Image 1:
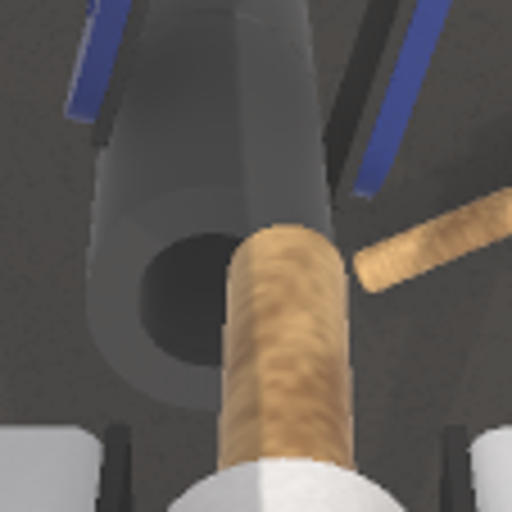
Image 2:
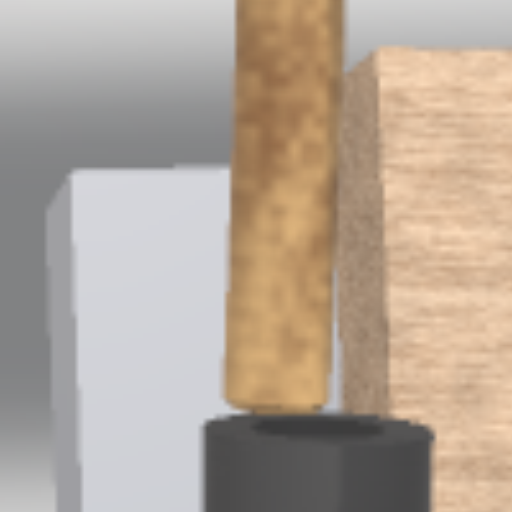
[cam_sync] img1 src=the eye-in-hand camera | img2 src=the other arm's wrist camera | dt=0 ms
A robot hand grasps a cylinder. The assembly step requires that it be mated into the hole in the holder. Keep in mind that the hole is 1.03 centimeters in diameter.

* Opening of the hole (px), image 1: [212, 301]
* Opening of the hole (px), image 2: [318, 427]
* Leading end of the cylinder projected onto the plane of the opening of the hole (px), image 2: [275, 437]
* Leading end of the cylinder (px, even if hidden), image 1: [286, 272]
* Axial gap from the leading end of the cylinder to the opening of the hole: 2.0 mm
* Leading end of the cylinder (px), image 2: [275, 409]
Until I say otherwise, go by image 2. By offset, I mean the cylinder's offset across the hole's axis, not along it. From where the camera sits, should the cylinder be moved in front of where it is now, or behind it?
behind
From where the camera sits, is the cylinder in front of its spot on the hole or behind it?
in front
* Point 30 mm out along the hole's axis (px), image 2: [322, 24]
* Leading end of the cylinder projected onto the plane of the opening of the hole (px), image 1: [285, 258]
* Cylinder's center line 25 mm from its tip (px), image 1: [286, 480]
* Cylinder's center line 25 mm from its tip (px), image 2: [289, 62]
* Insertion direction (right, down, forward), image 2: [0.01, 0.97, 0.26]
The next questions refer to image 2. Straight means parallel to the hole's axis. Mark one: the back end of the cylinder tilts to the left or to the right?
right
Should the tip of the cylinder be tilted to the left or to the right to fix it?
The tip should be tilted to the right.
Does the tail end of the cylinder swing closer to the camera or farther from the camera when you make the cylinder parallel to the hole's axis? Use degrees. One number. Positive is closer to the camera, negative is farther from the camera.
1
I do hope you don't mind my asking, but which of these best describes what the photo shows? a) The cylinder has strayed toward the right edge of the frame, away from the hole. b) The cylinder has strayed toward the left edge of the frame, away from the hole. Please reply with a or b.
b
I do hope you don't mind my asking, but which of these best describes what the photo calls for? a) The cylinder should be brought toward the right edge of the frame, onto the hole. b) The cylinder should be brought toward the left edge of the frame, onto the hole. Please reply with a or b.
a
